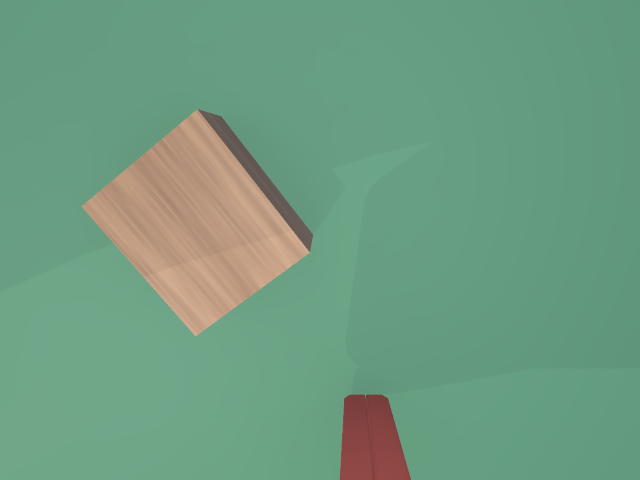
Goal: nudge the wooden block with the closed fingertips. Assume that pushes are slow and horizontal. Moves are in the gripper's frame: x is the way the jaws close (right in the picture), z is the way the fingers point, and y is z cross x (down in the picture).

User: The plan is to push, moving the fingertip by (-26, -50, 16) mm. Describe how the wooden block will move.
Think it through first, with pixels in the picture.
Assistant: The push goes from (365, 400) to (264, 213).
In the picture, it goes mostly up.
The center of mass is at (208, 222). Projected to the push's height, it's at (214, 218).
The push's line passes right of the center of mass.
Pushing up, right of the center of mass, turns it counterclockwise.
Answer: It slides, and turns counterclockwise by about 20° (seen from above).

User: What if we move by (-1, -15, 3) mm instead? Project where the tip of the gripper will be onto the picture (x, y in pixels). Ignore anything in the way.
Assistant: (361, 355)
